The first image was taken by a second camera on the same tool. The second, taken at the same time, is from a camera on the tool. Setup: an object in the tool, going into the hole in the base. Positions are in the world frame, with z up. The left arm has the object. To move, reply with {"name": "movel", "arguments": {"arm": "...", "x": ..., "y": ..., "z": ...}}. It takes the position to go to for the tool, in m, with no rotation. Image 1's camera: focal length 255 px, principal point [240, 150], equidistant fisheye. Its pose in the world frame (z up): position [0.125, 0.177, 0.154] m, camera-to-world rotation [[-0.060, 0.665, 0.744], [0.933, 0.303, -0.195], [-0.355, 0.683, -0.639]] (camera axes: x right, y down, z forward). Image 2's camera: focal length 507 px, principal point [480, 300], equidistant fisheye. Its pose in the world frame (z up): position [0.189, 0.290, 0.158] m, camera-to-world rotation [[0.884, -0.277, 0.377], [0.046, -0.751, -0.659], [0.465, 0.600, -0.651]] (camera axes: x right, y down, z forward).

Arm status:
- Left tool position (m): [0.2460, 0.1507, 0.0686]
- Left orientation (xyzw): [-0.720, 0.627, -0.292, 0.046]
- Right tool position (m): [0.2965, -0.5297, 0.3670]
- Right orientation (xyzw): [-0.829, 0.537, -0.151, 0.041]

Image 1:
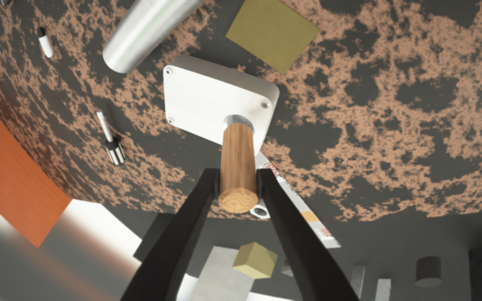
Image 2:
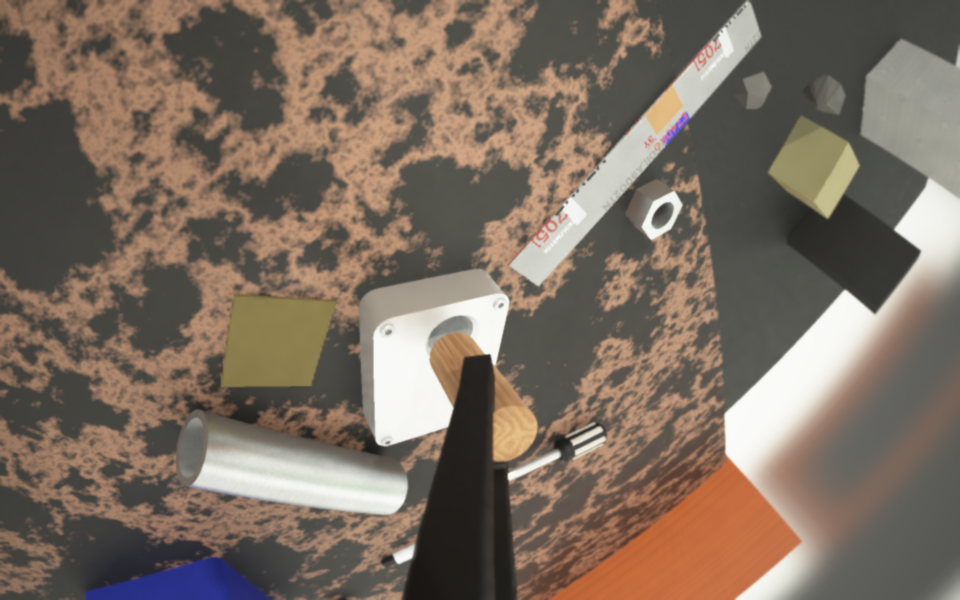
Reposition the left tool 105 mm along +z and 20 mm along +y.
{"name": "movel", "arguments": {"arm": "left", "x": 0.2460, "y": 0.1707, "z": 0.1736}}
